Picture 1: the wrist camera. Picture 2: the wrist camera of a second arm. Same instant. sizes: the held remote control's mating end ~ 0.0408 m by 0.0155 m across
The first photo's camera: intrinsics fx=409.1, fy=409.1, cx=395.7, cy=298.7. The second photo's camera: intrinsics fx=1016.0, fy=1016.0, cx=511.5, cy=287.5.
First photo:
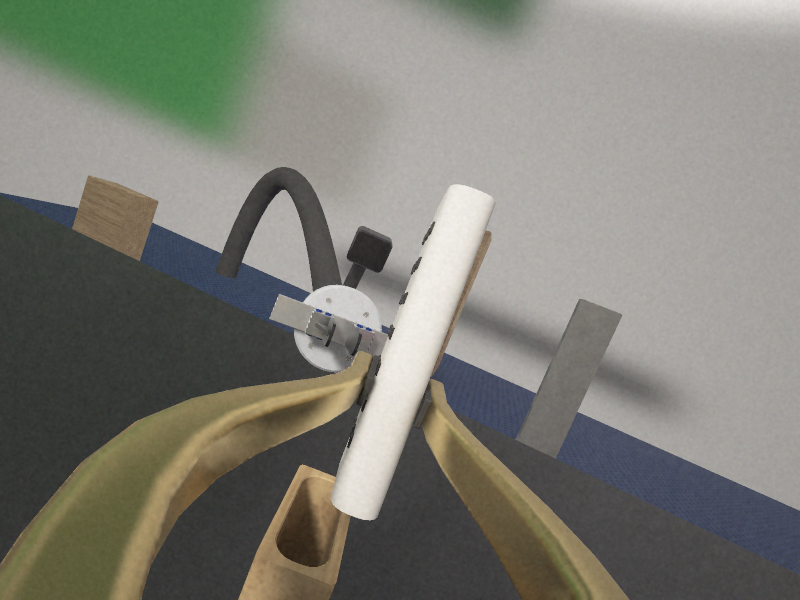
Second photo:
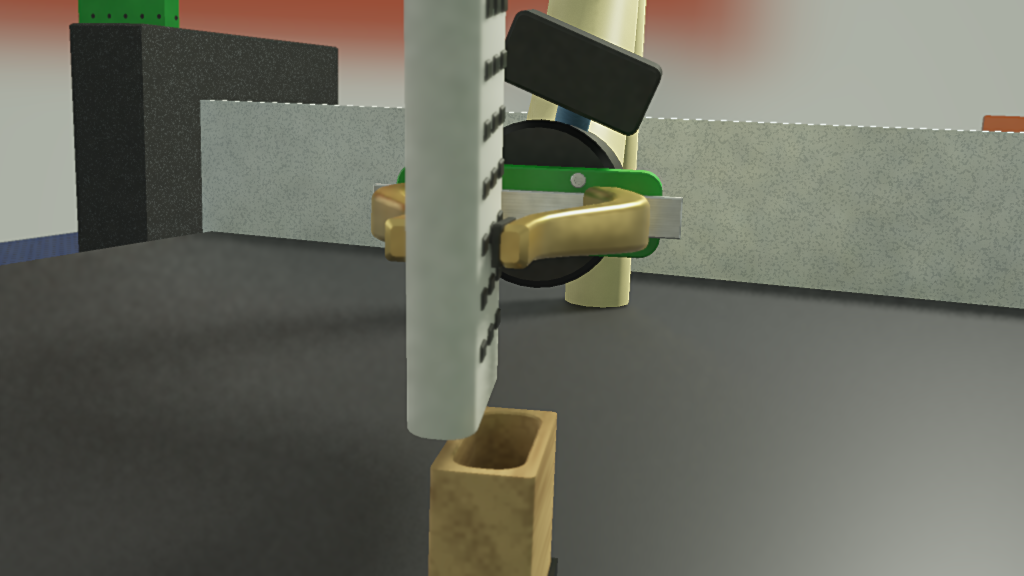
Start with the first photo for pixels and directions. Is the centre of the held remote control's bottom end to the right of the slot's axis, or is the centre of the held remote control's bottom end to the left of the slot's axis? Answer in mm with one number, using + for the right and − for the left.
9
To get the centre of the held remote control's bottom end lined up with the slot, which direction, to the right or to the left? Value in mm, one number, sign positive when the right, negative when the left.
-9
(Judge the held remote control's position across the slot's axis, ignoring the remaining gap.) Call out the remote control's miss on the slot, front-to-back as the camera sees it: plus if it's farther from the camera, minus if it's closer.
+7 mm
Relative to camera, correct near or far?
Near
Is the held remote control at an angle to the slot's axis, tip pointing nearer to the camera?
Yes
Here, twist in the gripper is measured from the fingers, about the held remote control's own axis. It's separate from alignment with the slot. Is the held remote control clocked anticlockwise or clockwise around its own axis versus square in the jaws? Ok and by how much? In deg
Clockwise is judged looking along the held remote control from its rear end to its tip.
1° anticlockwise
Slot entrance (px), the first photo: (315, 514)
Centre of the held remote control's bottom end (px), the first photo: (357, 486)
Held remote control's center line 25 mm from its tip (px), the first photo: (383, 416)
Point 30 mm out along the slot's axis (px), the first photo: (347, 432)
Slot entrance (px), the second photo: (499, 437)
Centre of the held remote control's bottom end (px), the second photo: (454, 399)
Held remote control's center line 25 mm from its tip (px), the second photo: (455, 298)
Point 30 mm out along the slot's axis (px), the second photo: (503, 315)
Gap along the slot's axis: 11 mm
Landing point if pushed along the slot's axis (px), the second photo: (453, 443)
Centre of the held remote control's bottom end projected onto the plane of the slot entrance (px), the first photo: (346, 512)
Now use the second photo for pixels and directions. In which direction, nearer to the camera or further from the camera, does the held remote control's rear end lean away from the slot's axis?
Nearer
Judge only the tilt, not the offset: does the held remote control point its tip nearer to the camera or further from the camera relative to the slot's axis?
Further
